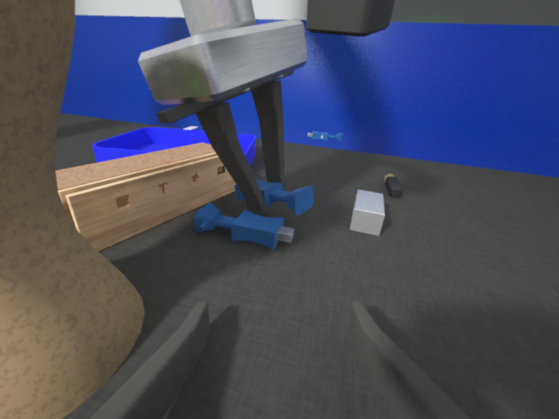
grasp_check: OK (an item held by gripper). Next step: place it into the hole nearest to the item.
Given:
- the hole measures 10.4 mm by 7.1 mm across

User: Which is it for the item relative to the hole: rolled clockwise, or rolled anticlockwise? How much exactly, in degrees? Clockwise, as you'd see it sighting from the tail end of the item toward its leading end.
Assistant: Unclear from this view: somewhere between 8 deg clockwise and 26 deg anticlockwise. A closer look or another angle would help.
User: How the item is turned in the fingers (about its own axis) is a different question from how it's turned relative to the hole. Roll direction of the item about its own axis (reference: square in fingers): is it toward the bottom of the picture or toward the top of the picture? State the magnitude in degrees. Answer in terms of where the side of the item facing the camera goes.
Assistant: Can't tell exactly from this view: probably between 18 deg up and 16 deg down. A closer look or another angle would help.
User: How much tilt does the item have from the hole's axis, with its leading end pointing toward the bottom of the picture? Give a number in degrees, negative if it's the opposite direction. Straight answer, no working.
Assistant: 5
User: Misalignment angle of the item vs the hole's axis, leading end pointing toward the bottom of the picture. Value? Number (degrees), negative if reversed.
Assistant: 5
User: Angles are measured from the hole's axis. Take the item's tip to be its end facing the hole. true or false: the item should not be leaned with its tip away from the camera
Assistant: true
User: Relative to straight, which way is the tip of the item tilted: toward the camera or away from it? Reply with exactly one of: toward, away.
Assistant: away
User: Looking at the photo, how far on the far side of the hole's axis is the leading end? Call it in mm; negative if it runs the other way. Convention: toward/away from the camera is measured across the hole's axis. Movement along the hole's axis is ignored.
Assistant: -0.9
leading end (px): (237, 187)
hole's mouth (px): (221, 170)
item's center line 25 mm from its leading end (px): (258, 191)
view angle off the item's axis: 45 deg
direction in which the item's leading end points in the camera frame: [-0.80, -0.19, 0.57]
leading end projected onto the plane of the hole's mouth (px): (217, 180)
